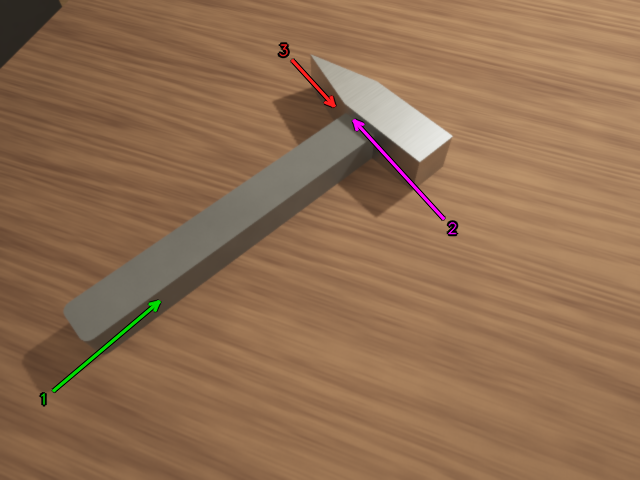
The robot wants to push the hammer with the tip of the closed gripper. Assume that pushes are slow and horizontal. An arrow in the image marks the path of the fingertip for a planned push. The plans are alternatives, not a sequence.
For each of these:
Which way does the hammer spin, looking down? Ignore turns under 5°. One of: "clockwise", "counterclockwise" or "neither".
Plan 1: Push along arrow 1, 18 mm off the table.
neither
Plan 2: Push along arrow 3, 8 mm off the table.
neither
